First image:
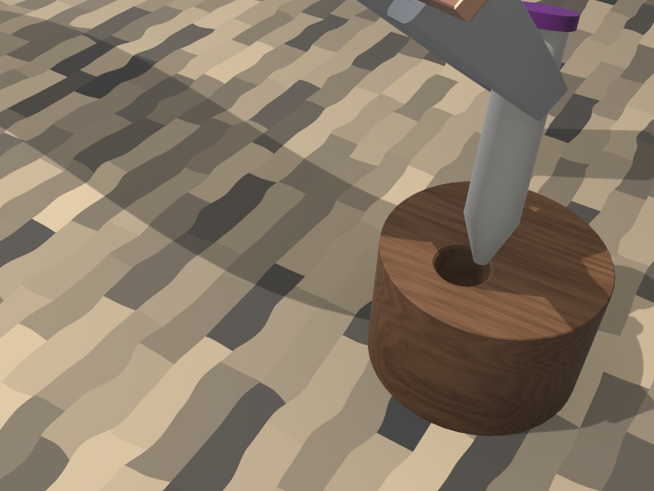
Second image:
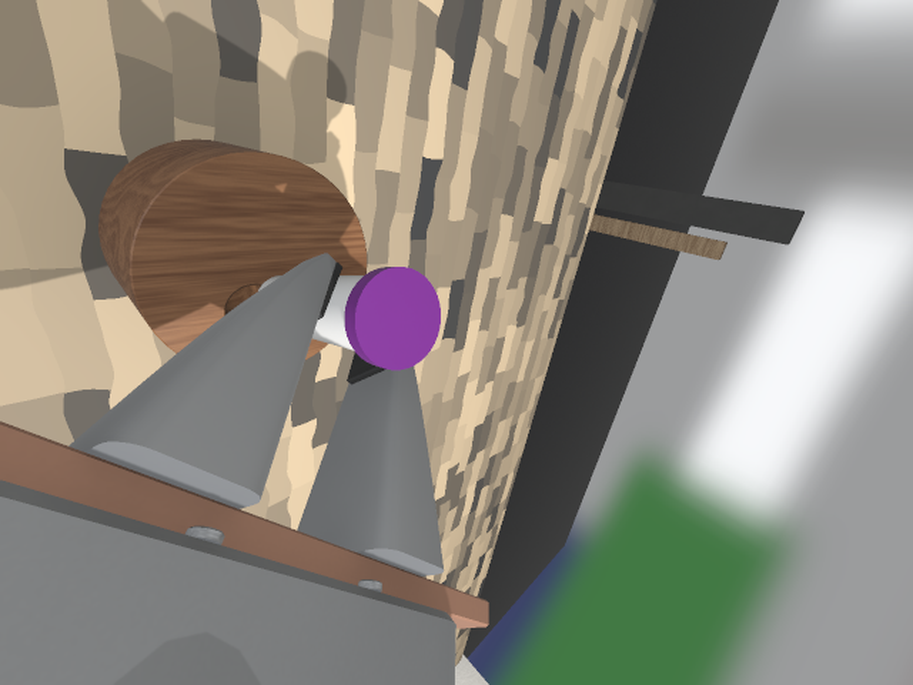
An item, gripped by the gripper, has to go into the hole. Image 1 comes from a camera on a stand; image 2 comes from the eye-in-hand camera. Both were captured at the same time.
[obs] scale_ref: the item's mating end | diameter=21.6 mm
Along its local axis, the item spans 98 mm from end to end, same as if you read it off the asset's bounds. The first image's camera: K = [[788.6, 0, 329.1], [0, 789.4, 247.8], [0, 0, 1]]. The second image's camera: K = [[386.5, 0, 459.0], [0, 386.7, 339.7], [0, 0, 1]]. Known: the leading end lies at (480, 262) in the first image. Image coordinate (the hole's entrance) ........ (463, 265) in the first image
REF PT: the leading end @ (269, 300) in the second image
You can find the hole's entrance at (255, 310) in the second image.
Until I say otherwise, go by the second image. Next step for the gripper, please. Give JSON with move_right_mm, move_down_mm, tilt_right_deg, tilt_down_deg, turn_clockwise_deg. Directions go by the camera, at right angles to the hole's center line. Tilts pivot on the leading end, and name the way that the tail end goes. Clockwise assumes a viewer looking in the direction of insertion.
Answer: {"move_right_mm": -6.3, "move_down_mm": 3.1, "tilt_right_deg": 0, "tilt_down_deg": 17, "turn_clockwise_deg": 0}
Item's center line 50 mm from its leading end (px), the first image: (509, 142)
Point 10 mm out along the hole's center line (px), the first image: (467, 246)
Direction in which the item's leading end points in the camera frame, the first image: [-0.13, 0.89, 0.43]
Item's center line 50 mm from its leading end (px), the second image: (318, 307)
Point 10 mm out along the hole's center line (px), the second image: (265, 319)
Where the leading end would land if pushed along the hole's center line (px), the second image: (268, 299)
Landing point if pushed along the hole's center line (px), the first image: (479, 263)
